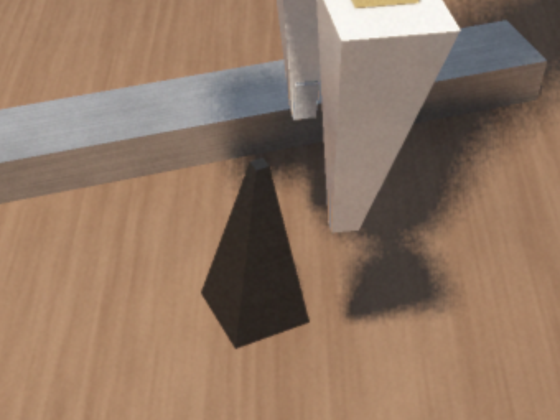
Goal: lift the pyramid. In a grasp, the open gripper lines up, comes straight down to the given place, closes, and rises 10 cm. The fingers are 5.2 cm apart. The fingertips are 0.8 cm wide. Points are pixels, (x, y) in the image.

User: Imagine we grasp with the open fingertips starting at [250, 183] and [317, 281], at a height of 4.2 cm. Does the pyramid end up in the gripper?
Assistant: Yes
